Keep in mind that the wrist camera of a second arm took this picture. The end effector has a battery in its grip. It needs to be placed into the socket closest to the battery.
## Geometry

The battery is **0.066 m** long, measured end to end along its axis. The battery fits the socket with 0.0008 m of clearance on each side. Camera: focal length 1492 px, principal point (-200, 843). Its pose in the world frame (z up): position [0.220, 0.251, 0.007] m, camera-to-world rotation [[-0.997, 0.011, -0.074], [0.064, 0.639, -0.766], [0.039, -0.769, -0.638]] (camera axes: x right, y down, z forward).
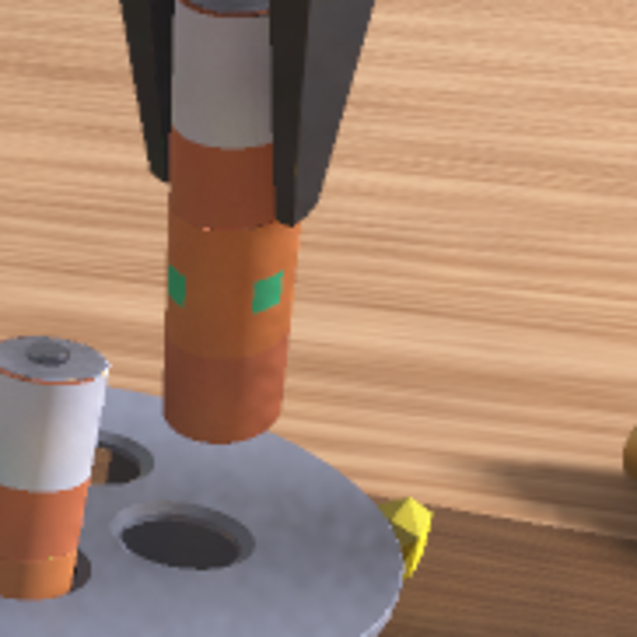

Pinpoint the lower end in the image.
(221, 408)
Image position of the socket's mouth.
(182, 534)
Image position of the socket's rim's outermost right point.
(242, 544)
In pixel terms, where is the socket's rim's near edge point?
(175, 561)
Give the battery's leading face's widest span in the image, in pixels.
119
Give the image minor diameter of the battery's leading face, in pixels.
72
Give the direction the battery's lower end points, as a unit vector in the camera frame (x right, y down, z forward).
[0.17, 0.60, 0.78]
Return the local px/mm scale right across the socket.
6.1
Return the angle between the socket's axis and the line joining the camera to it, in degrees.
64
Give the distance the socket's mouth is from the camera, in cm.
26.4 cm
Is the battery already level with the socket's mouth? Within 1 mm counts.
no
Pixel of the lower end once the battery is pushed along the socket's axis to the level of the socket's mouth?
(193, 531)
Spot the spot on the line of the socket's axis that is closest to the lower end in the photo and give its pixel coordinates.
(209, 411)
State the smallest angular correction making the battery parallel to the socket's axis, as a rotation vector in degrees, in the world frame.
[12, -13, 0]
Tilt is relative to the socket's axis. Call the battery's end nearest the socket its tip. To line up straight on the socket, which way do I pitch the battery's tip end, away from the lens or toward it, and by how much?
Toward the lens, 16°
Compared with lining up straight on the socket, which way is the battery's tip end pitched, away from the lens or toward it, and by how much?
Away from the lens, 16°
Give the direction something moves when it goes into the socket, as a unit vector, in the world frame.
[0.00, 0.00, -1.00]
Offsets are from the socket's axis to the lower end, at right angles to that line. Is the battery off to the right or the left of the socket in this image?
The right
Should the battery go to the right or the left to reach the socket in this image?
The left
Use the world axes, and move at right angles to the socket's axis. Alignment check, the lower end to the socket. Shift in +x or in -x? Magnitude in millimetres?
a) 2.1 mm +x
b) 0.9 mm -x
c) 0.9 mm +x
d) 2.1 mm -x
a
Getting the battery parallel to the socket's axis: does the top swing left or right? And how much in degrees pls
7° right
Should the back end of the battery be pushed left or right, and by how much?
Right, 7°
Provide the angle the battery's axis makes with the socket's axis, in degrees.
18
